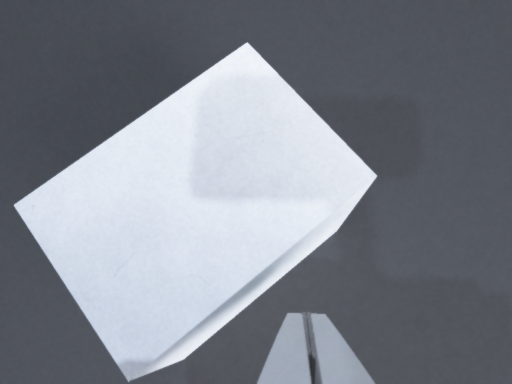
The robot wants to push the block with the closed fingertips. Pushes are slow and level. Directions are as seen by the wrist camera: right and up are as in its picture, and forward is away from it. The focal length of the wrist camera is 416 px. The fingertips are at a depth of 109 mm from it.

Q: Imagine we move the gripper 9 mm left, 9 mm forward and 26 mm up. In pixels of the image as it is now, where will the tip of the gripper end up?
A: (270, 228)

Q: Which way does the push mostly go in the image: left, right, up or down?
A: up

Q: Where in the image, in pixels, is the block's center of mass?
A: (211, 220)

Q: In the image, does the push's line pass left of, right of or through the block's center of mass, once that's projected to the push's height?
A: Right of it

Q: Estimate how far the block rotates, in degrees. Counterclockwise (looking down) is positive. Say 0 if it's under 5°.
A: 15

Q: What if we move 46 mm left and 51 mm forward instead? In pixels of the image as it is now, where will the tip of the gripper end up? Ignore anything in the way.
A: (169, 287)

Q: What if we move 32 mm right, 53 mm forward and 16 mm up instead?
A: (369, 245)

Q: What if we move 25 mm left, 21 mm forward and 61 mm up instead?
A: (218, 115)

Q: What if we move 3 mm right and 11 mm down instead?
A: (316, 373)

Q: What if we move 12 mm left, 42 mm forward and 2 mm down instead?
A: (258, 299)
